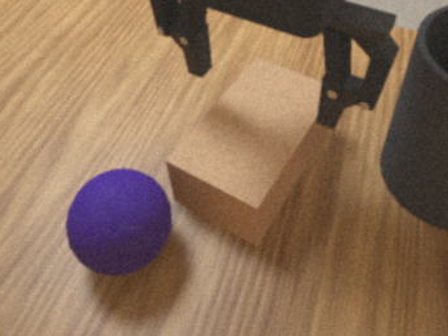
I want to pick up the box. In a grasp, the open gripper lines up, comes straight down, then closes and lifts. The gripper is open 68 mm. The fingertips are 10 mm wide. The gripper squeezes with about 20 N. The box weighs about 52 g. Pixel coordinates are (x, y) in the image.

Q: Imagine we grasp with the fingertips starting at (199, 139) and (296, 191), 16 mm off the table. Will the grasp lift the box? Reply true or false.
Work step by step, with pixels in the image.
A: Way in: clear.
The fingers overlap it by 22 mm from their tips.
Width at the pads: 56 mm
Once gripped, the pads press on it head-on.
Weight: about 52 g
Center of mass: (256, 142), 15 mm horizontally from the middle of where it's gripped
The pads can hold that.
Answer: true
